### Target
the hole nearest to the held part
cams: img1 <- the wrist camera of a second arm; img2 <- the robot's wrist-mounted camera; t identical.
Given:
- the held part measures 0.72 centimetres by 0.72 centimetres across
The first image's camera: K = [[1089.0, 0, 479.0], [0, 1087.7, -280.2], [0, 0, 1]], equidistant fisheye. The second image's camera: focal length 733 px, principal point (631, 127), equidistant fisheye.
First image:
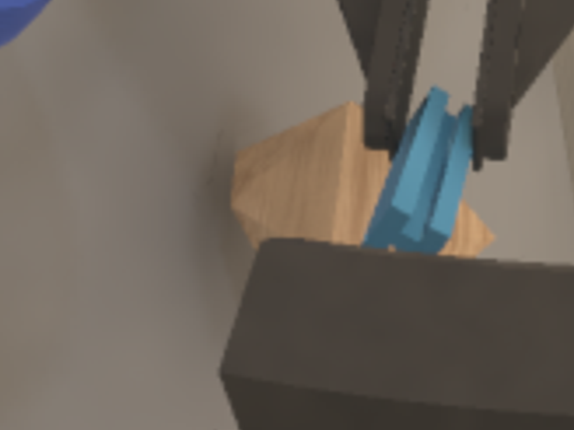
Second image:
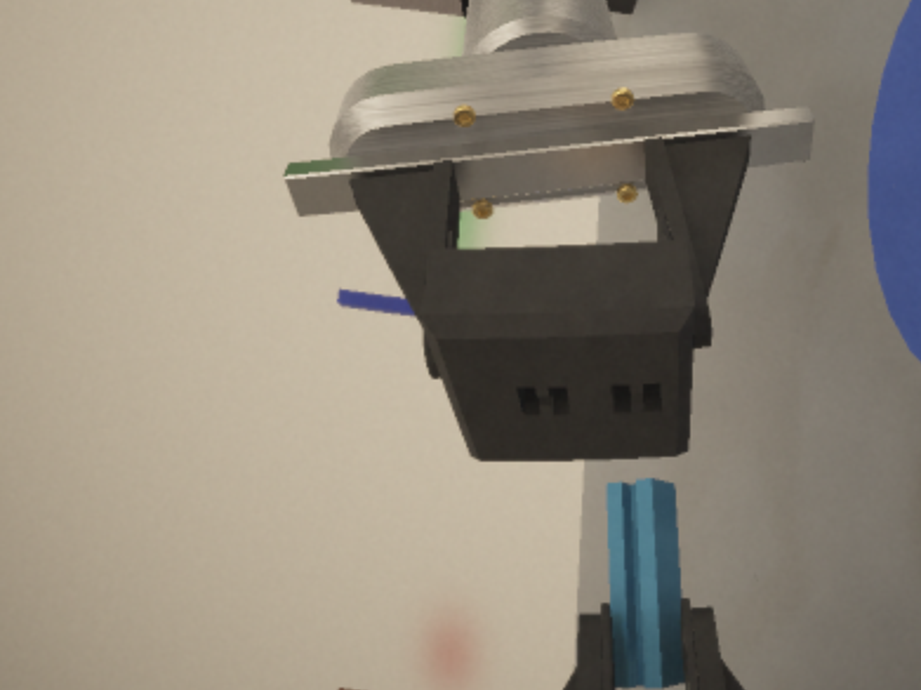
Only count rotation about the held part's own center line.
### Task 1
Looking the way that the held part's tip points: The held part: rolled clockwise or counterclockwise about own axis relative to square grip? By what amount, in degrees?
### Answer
29° counterclockwise

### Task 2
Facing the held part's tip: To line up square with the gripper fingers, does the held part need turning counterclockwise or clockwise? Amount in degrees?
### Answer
29° counterclockwise

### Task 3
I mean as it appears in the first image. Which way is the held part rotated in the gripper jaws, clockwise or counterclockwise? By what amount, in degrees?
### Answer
29° clockwise

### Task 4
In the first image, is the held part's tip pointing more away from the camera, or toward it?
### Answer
Toward
